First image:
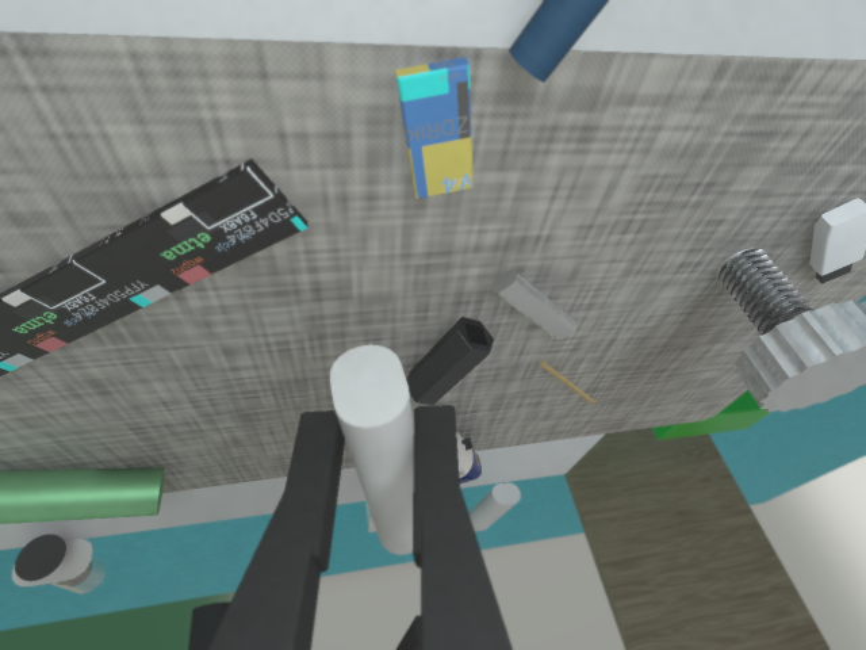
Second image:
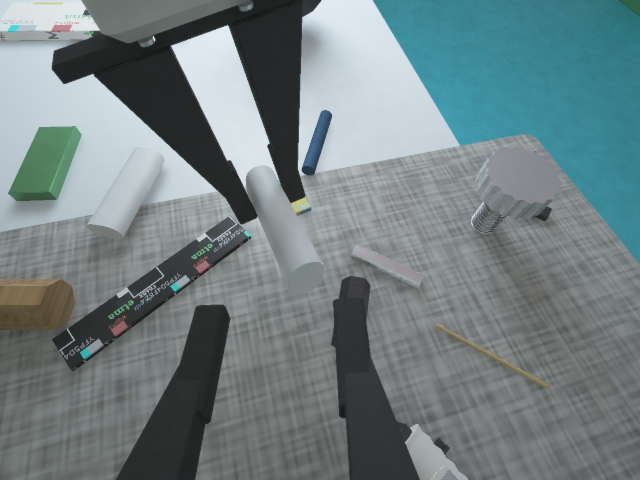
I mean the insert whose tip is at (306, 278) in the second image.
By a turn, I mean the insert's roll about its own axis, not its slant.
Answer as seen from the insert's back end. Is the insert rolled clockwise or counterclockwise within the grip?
counterclockwise
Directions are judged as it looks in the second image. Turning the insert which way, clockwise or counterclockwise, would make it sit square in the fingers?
counterclockwise
